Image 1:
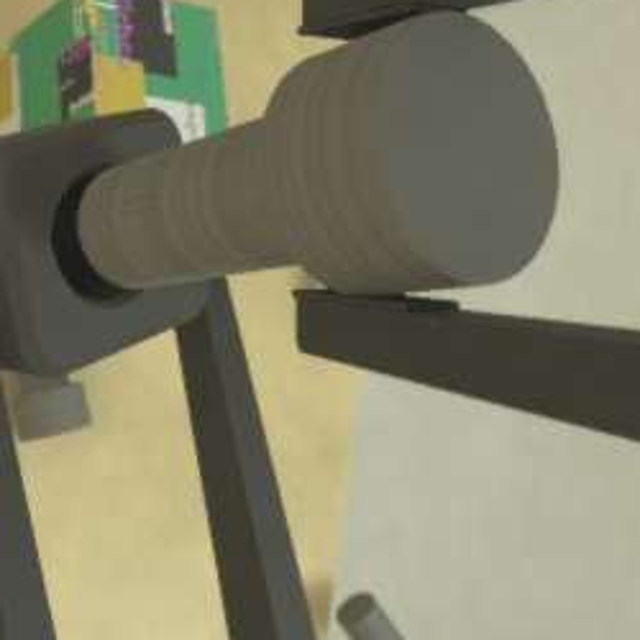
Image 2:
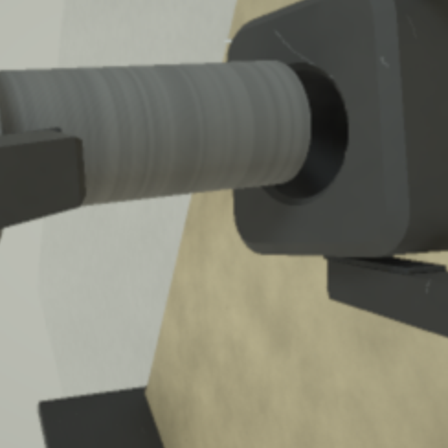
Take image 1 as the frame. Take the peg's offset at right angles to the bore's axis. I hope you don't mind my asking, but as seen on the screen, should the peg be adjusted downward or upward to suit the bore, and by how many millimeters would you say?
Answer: Downward, 2 mm

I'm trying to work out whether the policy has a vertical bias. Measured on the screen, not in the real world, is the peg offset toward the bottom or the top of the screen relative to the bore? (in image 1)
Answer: Top

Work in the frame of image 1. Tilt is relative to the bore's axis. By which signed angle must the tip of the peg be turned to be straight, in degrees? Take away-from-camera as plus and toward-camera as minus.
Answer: -7°

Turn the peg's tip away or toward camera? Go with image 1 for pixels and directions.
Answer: toward

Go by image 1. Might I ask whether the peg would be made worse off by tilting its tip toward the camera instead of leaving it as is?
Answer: No

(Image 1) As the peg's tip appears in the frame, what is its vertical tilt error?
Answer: Tip tilted down

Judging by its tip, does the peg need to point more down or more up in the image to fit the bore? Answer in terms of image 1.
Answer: up

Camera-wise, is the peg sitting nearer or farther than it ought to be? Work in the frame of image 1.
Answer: farther
